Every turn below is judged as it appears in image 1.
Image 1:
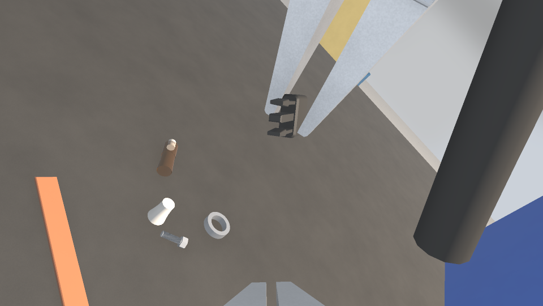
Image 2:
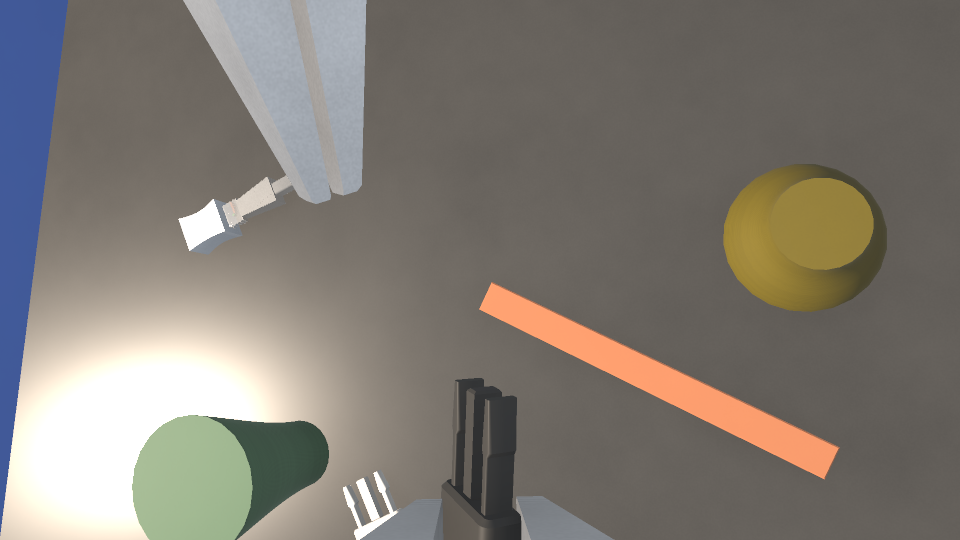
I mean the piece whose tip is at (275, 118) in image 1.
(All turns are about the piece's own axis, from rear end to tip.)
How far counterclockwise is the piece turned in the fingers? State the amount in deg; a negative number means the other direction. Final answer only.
24.9
